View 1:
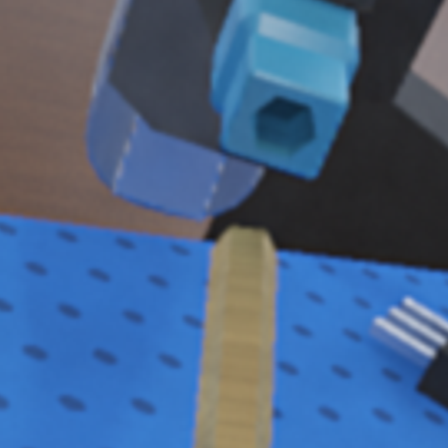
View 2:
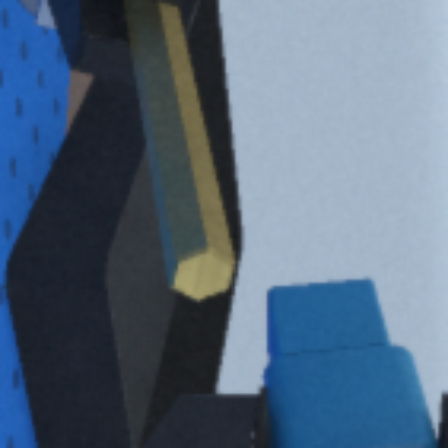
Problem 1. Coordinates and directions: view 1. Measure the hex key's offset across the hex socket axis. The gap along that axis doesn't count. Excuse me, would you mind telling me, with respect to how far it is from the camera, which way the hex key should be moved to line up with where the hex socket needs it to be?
Nearer the camera
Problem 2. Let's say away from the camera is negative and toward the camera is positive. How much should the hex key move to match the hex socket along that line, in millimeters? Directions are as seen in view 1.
+9.5 mm
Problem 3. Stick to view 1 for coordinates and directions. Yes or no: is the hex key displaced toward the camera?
No
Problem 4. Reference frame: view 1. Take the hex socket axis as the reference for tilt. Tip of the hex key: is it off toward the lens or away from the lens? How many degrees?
Toward the lens, 3°
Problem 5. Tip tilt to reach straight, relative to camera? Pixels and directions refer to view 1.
3° away from the camera.
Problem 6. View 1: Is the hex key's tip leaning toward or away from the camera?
It's leaning toward the camera.
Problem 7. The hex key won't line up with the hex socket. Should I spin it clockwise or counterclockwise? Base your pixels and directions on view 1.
Spin it 12° clockwise.
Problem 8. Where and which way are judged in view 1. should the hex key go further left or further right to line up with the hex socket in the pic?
further right
